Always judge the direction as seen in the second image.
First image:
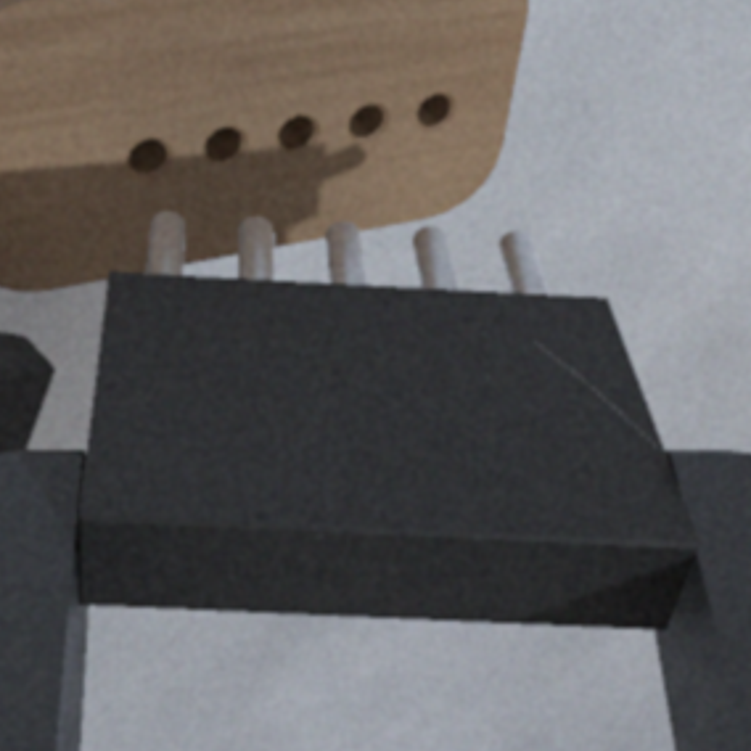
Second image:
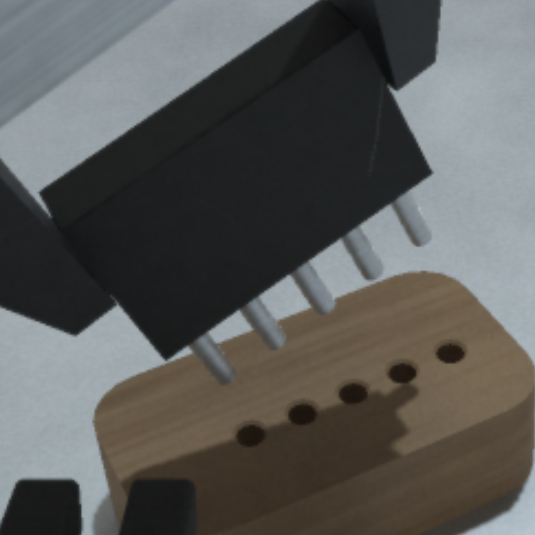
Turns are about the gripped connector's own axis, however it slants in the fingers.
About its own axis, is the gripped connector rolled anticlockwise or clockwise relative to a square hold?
Clockwise
